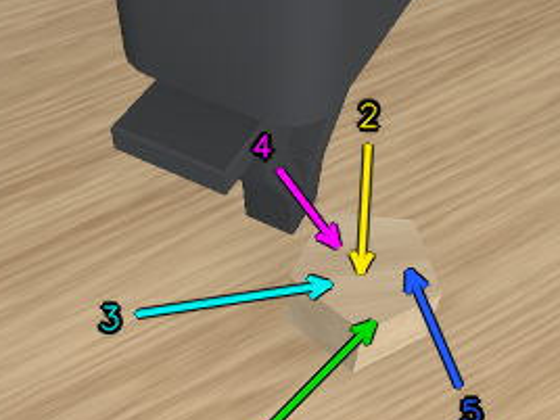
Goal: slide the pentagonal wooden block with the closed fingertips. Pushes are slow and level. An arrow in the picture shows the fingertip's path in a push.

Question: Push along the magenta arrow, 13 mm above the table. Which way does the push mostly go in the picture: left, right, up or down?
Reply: down

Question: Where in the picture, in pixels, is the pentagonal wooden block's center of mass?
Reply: (361, 287)

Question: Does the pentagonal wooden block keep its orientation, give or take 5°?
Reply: Yes.
